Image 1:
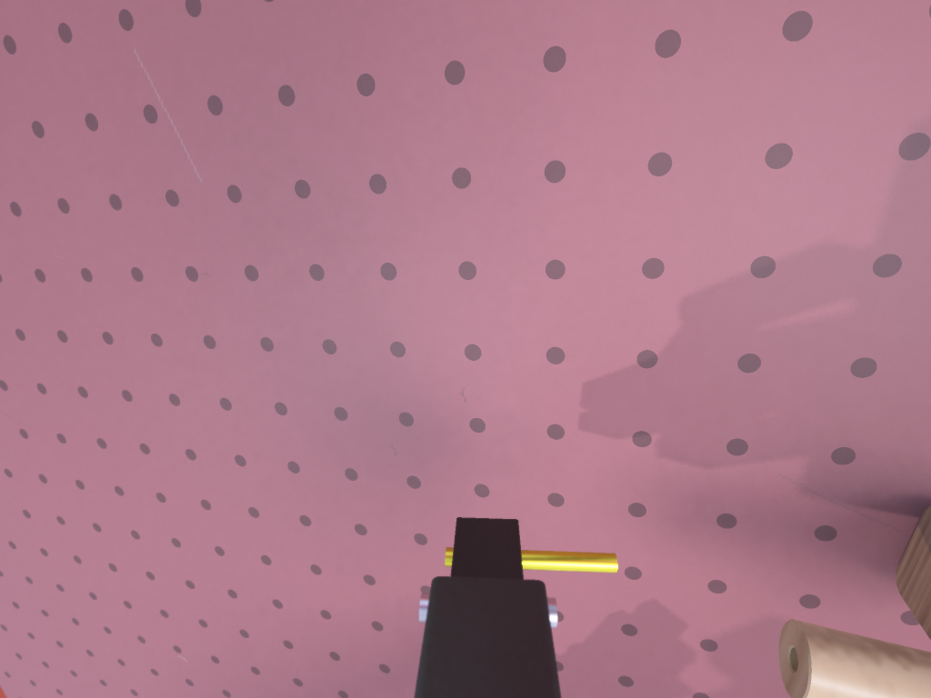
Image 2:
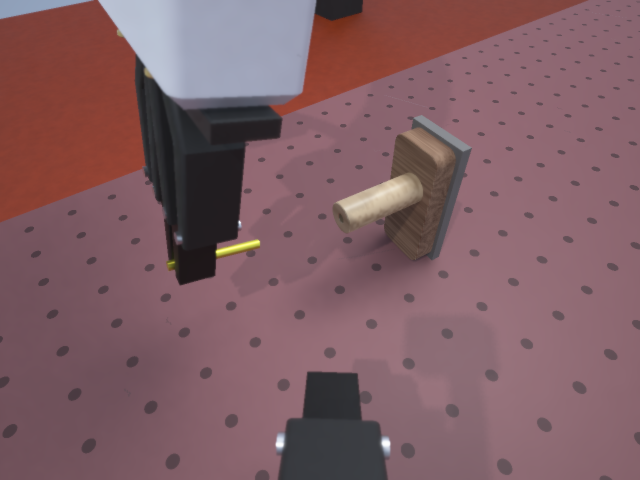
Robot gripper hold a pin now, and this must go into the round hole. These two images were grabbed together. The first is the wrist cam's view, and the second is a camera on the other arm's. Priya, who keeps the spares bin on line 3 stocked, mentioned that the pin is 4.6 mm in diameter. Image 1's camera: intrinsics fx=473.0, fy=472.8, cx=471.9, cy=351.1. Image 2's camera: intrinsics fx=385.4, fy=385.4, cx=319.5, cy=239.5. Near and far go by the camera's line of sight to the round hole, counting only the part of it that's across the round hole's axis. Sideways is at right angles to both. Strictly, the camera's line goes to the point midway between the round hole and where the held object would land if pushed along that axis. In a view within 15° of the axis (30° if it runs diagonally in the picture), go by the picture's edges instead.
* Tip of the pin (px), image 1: (615,562)
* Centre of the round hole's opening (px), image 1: (792,659)
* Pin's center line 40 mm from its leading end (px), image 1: (457,557)
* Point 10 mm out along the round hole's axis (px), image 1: (744,646)
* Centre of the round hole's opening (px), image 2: (340,218)
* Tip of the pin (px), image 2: (258,243)
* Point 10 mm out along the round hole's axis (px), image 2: (323,225)
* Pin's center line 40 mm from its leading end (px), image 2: (174,264)
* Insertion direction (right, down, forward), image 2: [0.87, -0.38, 0.32]
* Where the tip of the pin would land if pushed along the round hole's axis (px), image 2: (329,213)
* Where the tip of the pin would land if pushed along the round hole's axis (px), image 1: (797,605)
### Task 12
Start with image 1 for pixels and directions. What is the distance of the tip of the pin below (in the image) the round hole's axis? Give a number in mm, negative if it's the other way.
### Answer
-11.4
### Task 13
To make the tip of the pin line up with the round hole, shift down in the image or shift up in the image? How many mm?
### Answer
Down, 11.4 mm
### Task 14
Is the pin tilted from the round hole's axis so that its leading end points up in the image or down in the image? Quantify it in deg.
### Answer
Up, 11°
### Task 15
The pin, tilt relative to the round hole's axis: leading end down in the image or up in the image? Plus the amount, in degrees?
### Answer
Up, 11°
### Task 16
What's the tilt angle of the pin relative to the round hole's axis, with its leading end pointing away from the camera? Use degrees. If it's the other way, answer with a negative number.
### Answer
+9
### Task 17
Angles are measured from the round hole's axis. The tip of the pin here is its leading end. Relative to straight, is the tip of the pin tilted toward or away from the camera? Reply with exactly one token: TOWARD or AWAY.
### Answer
AWAY
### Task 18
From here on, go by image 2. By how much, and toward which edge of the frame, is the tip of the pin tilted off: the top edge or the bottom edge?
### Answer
8° toward the bottom edge
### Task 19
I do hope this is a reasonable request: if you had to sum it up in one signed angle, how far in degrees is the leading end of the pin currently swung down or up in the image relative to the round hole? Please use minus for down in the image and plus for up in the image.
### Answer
-8°
